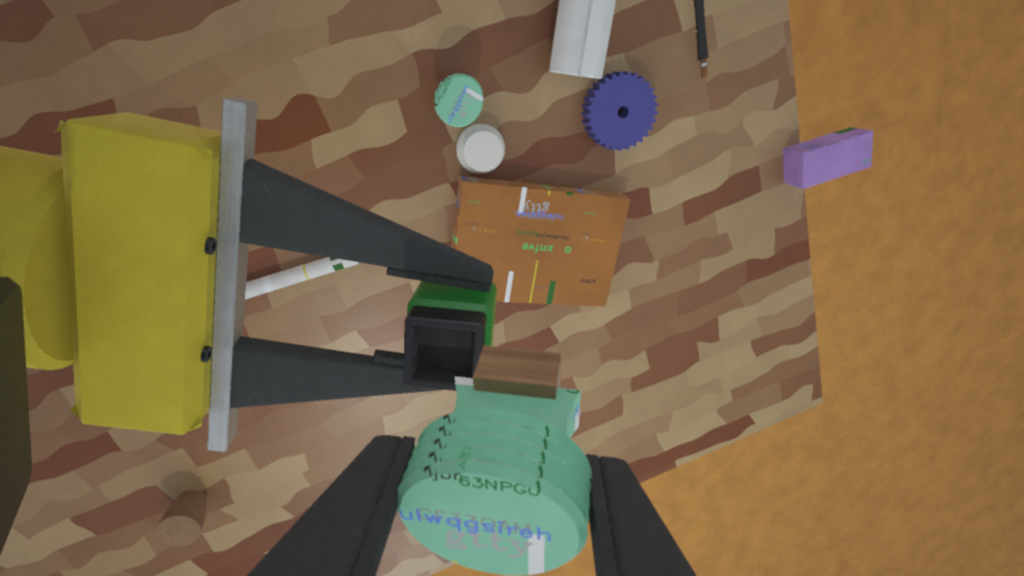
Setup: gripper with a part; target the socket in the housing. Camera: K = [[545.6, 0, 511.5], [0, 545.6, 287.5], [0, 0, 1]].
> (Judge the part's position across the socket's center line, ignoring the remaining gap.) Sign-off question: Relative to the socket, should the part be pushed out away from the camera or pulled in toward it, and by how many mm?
Out away from the camera, 16.7 mm

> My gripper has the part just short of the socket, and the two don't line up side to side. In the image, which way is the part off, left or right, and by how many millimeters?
Right, 21.0 mm

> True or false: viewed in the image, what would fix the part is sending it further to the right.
False

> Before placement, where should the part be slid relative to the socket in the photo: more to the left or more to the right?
It should be slid more to the left.

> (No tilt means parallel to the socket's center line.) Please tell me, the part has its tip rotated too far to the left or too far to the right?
Too far to the right.

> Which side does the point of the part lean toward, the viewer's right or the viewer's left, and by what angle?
The viewer's right, 5.1°

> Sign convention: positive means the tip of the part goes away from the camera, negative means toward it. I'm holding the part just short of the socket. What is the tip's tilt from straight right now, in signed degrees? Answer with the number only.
-14.2

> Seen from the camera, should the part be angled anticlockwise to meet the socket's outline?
No

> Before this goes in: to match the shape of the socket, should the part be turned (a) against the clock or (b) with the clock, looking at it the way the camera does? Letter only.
b

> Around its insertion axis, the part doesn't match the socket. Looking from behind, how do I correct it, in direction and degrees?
Clockwise by 4.8°

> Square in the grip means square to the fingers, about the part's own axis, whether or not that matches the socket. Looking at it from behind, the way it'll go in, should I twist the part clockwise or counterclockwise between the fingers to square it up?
clockwise
